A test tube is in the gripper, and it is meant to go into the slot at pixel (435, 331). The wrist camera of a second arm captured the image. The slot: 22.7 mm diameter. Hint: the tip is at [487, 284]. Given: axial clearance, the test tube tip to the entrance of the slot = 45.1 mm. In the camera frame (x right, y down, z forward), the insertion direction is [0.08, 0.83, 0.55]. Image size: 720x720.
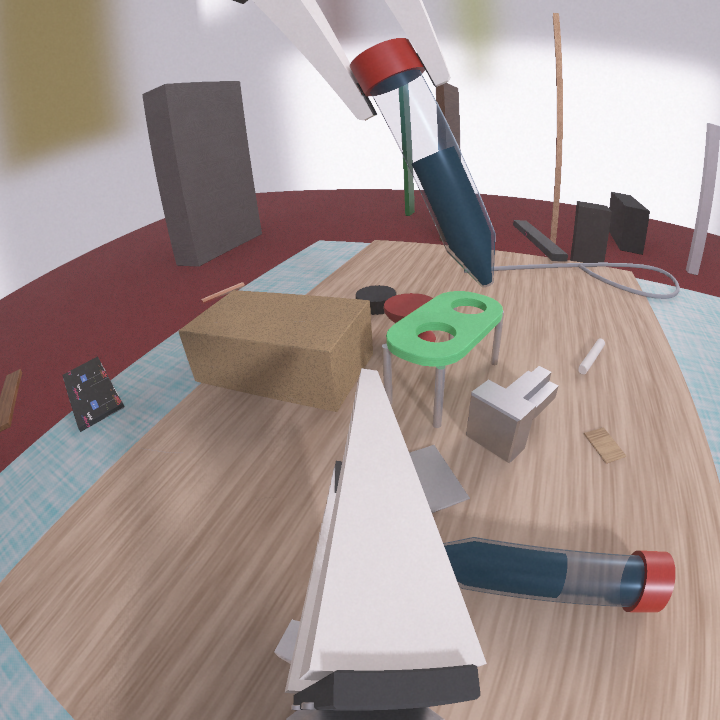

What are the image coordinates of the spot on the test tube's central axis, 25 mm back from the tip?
[465, 227]
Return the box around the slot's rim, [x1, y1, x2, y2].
[415, 321, 456, 342]
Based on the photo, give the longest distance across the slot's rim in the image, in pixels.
41
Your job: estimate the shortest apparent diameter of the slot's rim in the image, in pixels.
20
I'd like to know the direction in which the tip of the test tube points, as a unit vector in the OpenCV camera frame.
[0.44, 0.83, 0.34]
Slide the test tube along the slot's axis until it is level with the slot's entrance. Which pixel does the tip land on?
[478, 375]
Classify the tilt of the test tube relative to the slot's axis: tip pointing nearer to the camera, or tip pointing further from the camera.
nearer
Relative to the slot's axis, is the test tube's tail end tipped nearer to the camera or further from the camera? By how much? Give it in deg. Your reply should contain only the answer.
5° further
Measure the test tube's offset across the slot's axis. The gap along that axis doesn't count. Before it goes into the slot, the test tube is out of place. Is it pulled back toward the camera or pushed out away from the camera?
Pulled back
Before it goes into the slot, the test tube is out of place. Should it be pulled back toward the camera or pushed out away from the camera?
Pushed out
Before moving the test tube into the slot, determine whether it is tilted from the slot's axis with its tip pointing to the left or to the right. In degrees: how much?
23° right
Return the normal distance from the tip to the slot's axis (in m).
0.044
